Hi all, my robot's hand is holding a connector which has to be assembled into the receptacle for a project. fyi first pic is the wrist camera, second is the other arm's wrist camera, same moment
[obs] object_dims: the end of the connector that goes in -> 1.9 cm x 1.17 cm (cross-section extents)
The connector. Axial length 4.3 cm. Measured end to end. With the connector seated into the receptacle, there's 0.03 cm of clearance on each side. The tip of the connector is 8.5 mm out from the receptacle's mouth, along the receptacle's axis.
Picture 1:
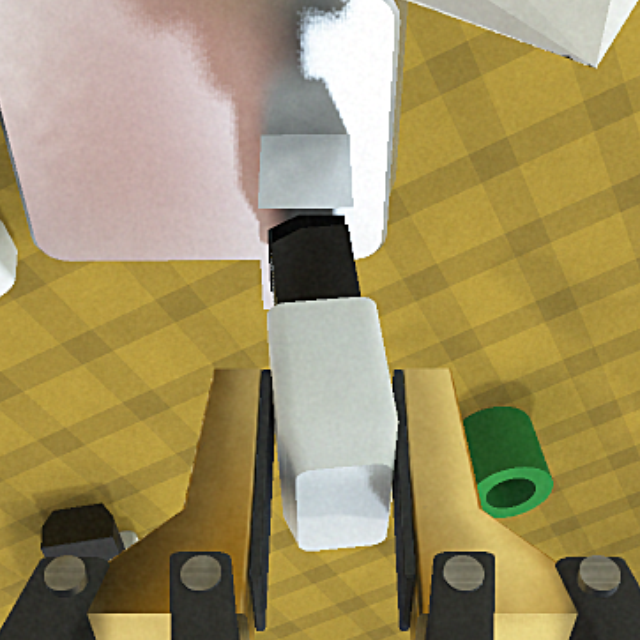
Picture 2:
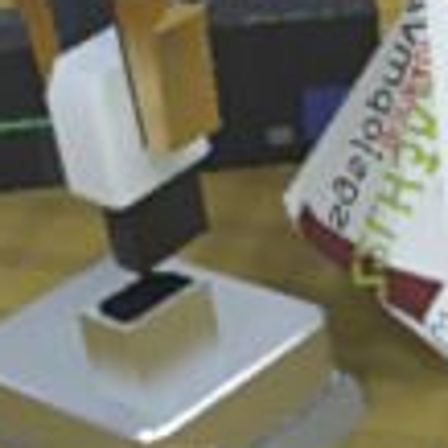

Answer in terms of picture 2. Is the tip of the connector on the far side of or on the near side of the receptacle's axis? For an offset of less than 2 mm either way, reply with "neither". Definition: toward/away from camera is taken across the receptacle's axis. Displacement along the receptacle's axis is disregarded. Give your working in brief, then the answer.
Picture 2: leading end at [155, 245], receptacle at [142, 295]
Picture 1: leading end at [309, 271], receptacle at [306, 261]
Let g be the gap along the axis, d the offset away from picture 2's camera, and s the offset to the right in picture 2
s ≈ 4.9 mm
In picture 2 it looks 8.9 mm out along the axis: 0.88 g + 0.47 d = 8.9
In picture 1 it looks 0.5 mm across the axis (right is positive): -0.8 d + 0.59 s = 0.5
Solving: g = 8.5 mm, d = 3.0 mm
Answer: Far side
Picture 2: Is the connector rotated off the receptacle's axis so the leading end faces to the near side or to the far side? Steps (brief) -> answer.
If it were straight, the connector would be seen about 63° from end-on
It's seen about 57° from end-on
Its rear end leans 63 - 57 = 6° to the near side, so its leading end points to the far side
Answer: Far side
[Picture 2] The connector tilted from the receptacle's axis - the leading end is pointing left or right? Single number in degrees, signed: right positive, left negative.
-1
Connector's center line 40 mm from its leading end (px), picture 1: [340, 488]
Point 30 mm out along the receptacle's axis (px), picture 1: [307, 399]
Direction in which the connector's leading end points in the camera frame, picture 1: [-0.11, -0.77, 0.63]
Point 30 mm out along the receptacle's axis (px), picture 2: [109, 158]
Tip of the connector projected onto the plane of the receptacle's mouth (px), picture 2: [164, 282]
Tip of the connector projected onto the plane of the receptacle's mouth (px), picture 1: [309, 235]
